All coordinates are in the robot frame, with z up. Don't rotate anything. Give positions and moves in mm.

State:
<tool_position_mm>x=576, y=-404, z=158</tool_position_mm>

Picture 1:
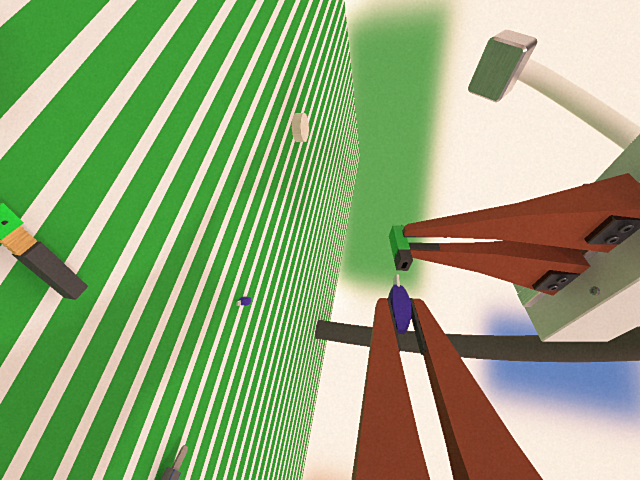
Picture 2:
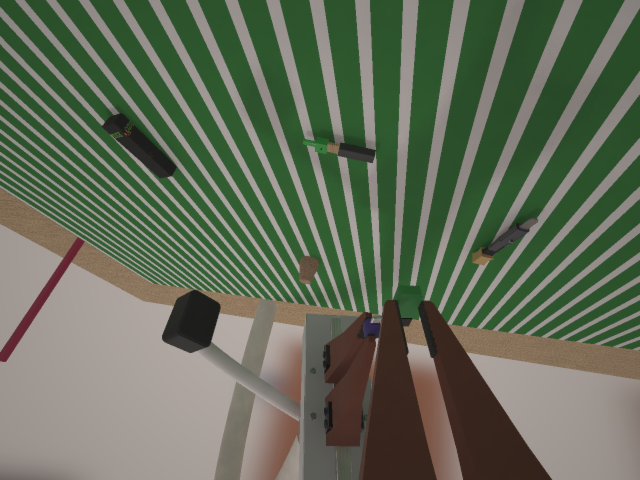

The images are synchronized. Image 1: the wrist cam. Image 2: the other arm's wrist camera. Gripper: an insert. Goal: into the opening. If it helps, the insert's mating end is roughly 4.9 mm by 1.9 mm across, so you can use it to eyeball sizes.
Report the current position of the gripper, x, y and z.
x=576, y=-404, z=158
